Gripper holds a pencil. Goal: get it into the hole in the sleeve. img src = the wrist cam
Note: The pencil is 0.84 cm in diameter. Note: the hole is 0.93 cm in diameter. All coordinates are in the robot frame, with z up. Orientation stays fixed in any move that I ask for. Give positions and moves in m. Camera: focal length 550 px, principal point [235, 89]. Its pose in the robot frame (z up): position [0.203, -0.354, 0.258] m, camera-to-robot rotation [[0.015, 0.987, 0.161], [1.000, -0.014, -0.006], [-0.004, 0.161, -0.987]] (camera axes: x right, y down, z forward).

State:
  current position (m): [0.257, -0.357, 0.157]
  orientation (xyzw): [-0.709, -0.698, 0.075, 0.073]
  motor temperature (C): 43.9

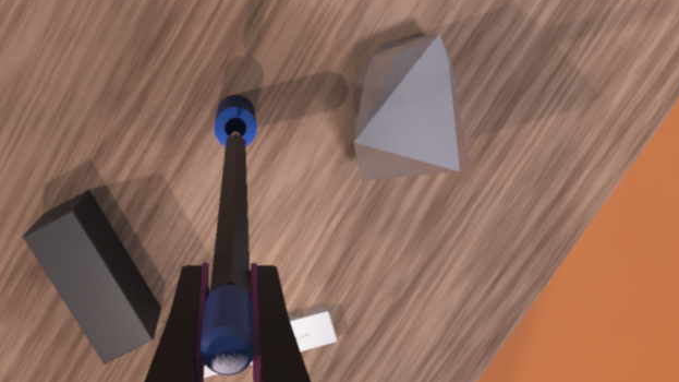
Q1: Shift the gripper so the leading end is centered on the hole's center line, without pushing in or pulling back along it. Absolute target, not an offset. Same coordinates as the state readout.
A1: [0.257, -0.357, 0.157]

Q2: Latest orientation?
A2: [-0.709, -0.698, 0.075, 0.073]
